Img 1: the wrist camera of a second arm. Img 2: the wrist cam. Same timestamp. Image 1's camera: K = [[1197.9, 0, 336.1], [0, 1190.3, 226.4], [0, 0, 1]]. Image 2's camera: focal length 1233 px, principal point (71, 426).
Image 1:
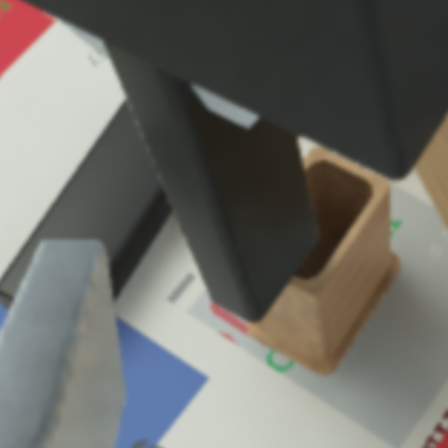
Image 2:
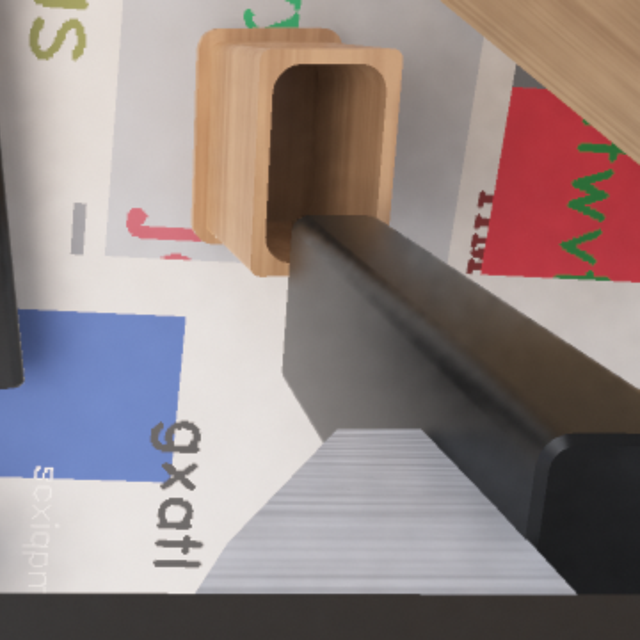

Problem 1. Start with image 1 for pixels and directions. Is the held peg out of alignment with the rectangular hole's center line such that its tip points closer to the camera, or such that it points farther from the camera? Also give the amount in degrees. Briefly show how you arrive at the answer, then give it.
If it were straight, the held peg would be seen about 27° from end-on
It's seen about 30° from end-on
Its rear end leans 30 - 27 = 3° farther from the camera, so its tip points closer to the camera
So: 3° closer
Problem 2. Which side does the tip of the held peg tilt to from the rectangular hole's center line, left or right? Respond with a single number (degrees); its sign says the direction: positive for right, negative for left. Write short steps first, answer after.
Tip at (265, 267)
30 mm back along its center line: (239, 182)
If it were straight, that would be at (247, 187)
The difference has a component of 7.9 px left
At about 6.02 px/mm, that's 7.9 / 6.02 = 1.3 mm
Its rear end leans asin(1.3 / 30) = 2° that way, so its tip points right
So: 2
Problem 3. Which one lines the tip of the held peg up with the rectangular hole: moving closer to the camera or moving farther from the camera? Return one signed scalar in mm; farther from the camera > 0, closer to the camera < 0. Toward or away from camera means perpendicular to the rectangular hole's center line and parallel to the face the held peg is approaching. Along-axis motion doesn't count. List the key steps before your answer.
Image 1: tip at (265, 267), rectangular hole at (314, 218)
Image 2: tip at (331, 301), rectangular hole at (325, 165)
Let g be the gap along the axis, d the offset away from image 1's camera, and s the offset to the right in image 1
s ≈ -11.0 mm
In image 1 it looks -8.0 mm out along the axis: 0.48 g + 0.87 d + 0.04 s = -8.0
In image 2 it looks 8.6 mm out along the axis: 0.29 g - 0.87 d + 0.4 s = 8.6
Solving: g = 7.1 mm, d = -12.6 mm
So: 12.6
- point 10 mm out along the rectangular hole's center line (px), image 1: (311, 193)
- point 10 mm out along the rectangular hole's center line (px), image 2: (346, 175)
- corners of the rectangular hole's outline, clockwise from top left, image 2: (273, 63), (388, 63), (373, 262), (263, 263)
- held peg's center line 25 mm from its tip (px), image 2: (377, 351)
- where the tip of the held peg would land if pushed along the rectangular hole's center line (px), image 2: (317, 290)
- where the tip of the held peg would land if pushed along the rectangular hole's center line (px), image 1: (269, 283)
